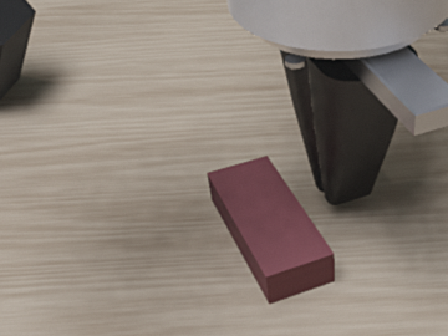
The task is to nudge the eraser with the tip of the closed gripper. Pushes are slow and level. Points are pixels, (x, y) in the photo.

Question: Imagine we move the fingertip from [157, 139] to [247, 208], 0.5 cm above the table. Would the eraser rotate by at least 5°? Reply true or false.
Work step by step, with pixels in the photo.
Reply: In the photo, it goes mostly right.
The center of mass is at [268, 224].
The push's line passes through the center of mass.
Pushing right, through the center of mass, slides it with almost no turn.
Answer: false
